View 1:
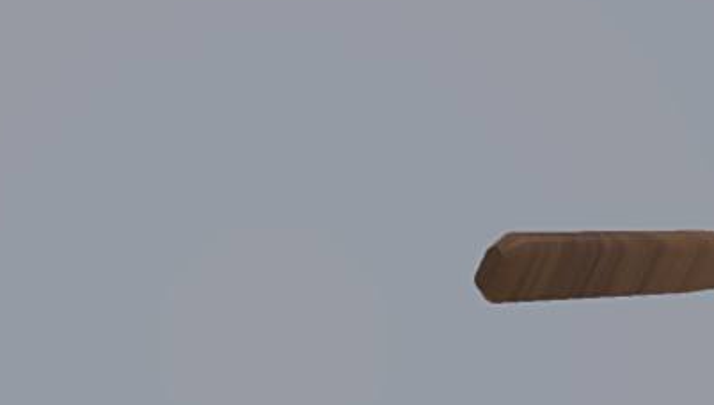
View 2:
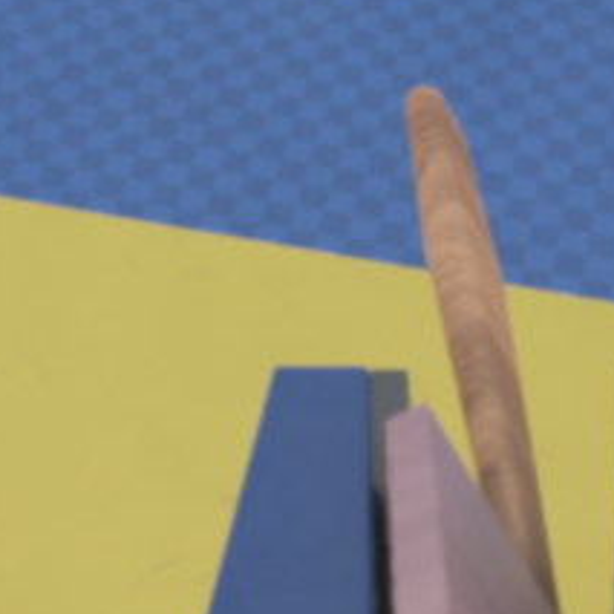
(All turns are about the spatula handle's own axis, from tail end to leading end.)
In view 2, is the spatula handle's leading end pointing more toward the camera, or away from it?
away
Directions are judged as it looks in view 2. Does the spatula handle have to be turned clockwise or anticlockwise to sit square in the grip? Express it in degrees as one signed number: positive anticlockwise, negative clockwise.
-30
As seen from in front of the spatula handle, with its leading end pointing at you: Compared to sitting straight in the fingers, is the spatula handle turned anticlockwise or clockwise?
clockwise
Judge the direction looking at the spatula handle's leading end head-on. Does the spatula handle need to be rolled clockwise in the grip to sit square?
no
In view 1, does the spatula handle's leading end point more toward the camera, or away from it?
toward
